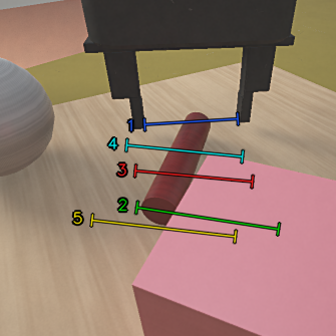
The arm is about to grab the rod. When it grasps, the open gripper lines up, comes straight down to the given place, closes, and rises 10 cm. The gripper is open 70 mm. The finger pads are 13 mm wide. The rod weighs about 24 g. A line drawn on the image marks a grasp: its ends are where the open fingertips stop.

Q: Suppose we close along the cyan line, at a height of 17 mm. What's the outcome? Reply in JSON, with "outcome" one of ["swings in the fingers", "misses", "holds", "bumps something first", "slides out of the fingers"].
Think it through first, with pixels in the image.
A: Open fingertips: (126, 145) and (242, 156)
Way in: clear.
The fingers overlap it by 2 mm from their tips.
They meet a corner or a slope.
That's too steep for friction to hold.
Answer: {"outcome": "slides out of the fingers"}
